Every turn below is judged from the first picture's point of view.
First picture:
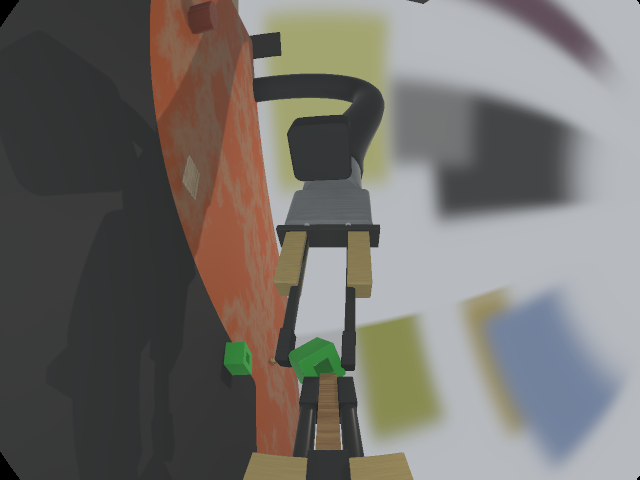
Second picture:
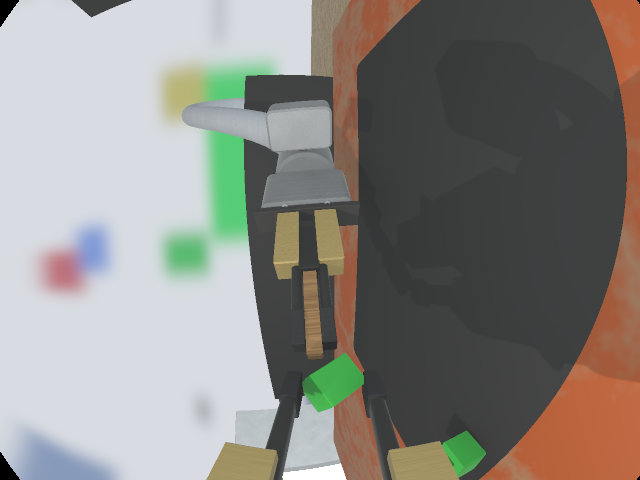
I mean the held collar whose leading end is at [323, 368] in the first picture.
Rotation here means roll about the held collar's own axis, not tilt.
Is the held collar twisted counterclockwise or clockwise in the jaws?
counterclockwise
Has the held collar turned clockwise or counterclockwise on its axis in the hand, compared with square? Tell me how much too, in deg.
counterclockwise, 25°
